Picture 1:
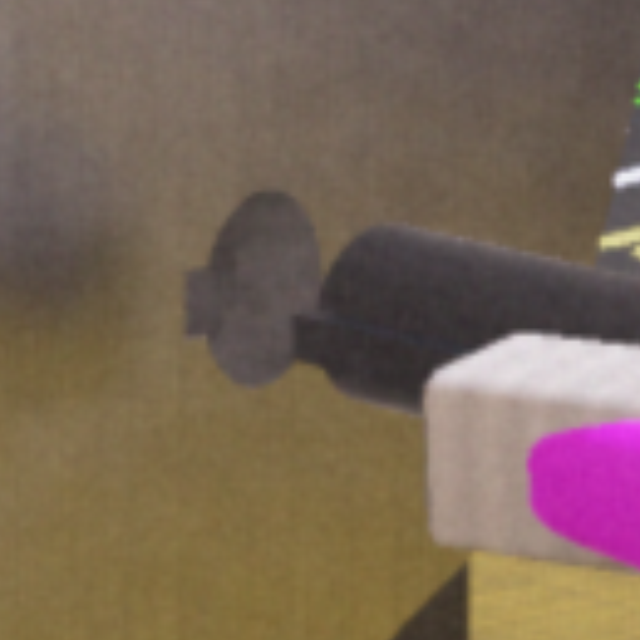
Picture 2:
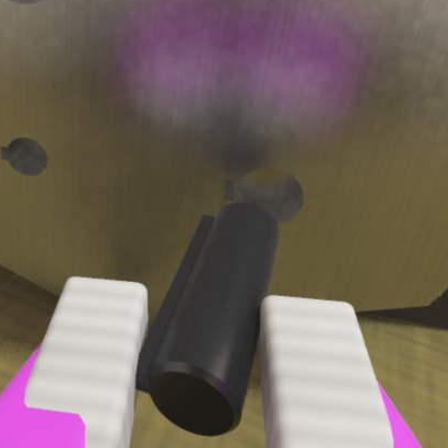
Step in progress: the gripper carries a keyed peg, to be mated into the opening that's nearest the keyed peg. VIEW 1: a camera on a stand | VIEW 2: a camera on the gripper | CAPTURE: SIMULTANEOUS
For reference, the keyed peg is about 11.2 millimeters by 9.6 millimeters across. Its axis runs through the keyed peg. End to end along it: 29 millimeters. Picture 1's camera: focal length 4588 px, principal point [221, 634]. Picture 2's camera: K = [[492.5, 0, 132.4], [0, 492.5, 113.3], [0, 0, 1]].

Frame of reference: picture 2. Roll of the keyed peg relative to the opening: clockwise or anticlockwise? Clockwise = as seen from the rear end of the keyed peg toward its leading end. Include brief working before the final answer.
Across its leading end, its midline runs from [213, 221] to [282, 236]
Matched to the opening, that would run from [213, 218] to [281, 238]
So it's rolled about 5° anticlockwise
Answer: anticlockwise
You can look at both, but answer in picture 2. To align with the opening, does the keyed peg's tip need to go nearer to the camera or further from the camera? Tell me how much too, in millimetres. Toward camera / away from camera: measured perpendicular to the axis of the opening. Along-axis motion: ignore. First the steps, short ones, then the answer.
Picture 2: leading end at [246, 228], opening at [268, 197]
Picture 1: leading end at [372, 311], opening at [263, 288]
Let g be the gap along the axis, d the offset away from picture 2's camera, and s the offset to the right in picture 2
s ≈ -3.4 mm
In picture 2 it looks 4.3 mm out along the axis: 0.55 g + 0.84 d + 0.03 s = 4.3
In picture 1 it looks 5.9 mm out along the axis: 0.81 g + 0.24 d + 0.53 s = 5.9
Solving: g = 9.9 mm, d = -1.2 mm
Answer: 1.2 mm further
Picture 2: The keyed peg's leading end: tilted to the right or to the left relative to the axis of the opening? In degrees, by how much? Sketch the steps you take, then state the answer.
Leading end at [246, 228]
20 mm back along its center line: [212, 334]
If it were straight, that would be at [247, 340]
The difference has a component of 34.9 px to the left
At about 9.26 px/mm, that's 34.9 / 9.26 = 3.8 mm
Its rear end leans asin(3.8 / 20) = 11° that way, so its leading end points to the right
Answer: 11° right
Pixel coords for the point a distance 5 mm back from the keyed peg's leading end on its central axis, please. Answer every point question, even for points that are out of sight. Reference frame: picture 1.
[439, 327]
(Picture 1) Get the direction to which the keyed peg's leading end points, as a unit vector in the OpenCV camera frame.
[-0.67, -0.22, 0.71]
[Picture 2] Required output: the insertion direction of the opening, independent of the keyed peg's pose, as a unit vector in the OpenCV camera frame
[0.20, -0.40, 0.89]
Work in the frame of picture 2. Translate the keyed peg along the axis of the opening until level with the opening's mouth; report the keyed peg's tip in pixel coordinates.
[246, 191]
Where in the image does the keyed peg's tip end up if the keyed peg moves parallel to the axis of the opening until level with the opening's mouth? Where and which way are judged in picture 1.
[224, 289]
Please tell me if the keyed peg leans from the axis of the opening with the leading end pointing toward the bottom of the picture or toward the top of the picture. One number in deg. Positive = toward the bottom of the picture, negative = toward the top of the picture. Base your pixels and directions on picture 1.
-4
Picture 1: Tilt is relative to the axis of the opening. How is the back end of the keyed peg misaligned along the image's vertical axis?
Tilted down
